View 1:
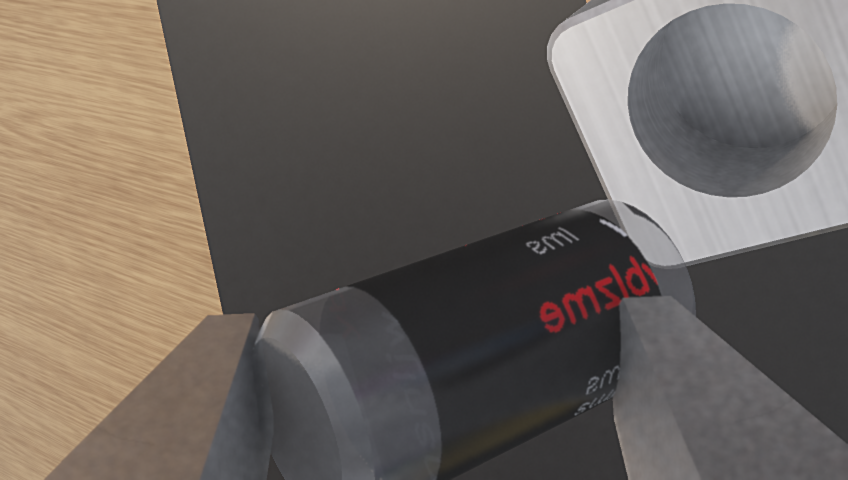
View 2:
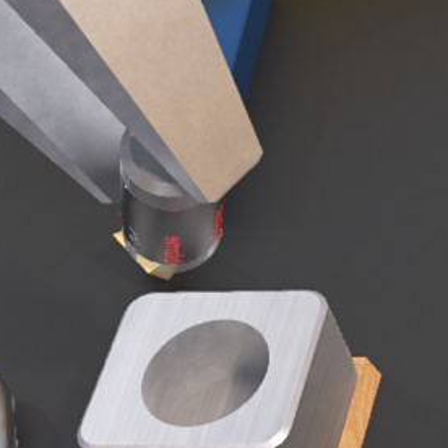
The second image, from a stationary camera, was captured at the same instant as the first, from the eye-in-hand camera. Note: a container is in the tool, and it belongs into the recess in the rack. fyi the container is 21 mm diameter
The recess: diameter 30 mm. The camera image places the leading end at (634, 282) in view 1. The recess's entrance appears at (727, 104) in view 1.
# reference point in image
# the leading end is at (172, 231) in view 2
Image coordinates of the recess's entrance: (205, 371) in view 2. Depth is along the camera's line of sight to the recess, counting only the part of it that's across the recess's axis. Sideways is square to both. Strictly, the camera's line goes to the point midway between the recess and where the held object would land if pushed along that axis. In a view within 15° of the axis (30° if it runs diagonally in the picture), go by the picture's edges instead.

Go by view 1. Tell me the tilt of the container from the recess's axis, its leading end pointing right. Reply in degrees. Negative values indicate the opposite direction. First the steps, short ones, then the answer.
Leading end at (634, 282)
30 mm back along its center line: (427, 369)
If it were straight, that would be at (547, 436)
The difference has a component of 141.0 px left
At about 10.55 px/mm, that's 141.0 / 10.55 = 13.4 mm
Its rear end leans asin(13.4 / 30) = 27° that way, so its leading end points right
Final answer: +27

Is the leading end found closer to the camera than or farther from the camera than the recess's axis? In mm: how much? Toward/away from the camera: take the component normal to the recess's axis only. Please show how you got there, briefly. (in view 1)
View 1: leading end at (634, 282), recess at (727, 104)
View 2: leading end at (172, 231), recess at (205, 371)
Let g be the gap along the axis, d the offset away from view 1's camera, and s the offset to the right in view 1
s ≈ 1.0 mm
In view 1 it looks 22.6 mm out along the axis: 0.36 g + 0.93 d - 0.01 s = 22.6
In view 2 it looks 30.4 mm out along the axis: 0.68 g + 0.05 d + 0.73 s = 30.4
Solving: g = 43.1 mm, d = 7.6 mm
Final answer: farther, 7.6 mm

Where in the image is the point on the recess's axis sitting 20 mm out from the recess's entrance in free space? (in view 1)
(698, 153)

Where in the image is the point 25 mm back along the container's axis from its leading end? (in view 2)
(173, 185)

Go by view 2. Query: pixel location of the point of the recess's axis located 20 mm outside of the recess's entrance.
(177, 318)

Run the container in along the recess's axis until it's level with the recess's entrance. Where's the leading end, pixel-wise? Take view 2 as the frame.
(233, 350)

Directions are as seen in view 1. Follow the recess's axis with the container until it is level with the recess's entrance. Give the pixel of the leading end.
(709, 150)
